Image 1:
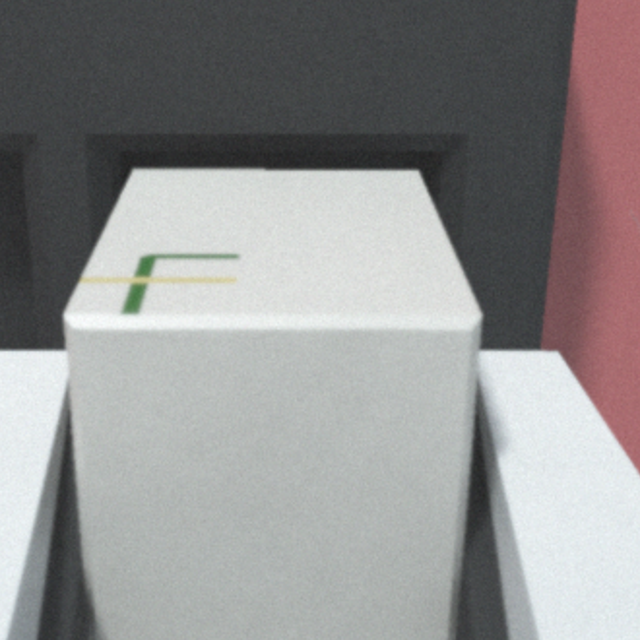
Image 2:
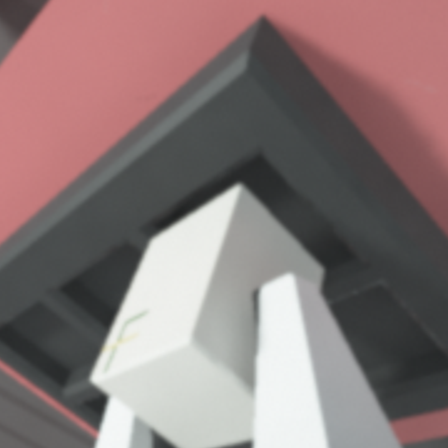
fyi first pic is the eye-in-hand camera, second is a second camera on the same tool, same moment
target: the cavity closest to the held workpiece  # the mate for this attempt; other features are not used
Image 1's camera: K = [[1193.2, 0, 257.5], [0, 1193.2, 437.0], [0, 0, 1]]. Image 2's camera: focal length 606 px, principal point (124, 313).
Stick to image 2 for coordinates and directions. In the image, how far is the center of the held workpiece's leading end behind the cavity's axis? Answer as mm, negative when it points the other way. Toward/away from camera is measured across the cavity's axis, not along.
-1.7

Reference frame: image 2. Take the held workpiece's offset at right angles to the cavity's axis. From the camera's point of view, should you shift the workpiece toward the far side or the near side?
The far side

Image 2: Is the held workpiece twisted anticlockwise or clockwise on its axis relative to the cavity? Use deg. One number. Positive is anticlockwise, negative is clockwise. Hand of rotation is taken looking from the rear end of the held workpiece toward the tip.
0

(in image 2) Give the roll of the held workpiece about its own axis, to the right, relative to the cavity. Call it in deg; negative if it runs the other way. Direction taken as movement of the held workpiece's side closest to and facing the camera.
0
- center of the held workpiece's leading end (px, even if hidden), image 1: (274, 302)
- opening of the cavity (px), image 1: (275, 315)
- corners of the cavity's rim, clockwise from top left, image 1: (107, 156), (445, 156), (425, 458), (125, 457)
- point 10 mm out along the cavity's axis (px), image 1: (275, 354)
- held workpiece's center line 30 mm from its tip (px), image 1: (272, 447)
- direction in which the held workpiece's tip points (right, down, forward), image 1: [0.02, -0.43, 0.90]
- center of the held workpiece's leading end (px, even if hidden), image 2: (235, 252)
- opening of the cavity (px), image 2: (248, 246)
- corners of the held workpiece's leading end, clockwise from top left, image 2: (157, 239), (241, 185), (319, 266), (230, 306)
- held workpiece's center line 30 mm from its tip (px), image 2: (199, 367)
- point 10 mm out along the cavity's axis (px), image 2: (239, 279)
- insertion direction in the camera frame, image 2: [0.31, -0.72, 0.61]
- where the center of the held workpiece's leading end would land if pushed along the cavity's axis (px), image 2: (239, 238)
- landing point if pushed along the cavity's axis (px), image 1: (274, 287)

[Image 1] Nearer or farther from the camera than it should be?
nearer

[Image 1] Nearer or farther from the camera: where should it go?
farther
